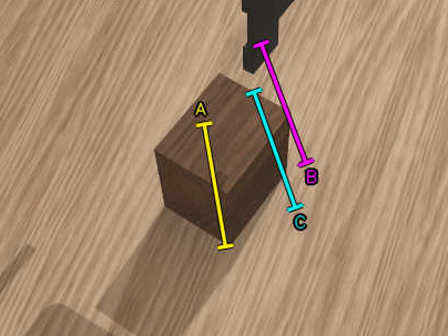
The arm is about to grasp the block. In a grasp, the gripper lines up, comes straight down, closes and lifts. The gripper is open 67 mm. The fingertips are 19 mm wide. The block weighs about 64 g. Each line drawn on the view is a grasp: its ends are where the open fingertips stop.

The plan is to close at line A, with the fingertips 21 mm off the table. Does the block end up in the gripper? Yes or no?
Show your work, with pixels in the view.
Open fingertips: [204, 124] and [225, 246]
Way in: a finger hits the block at [210, 83].
Answer: No
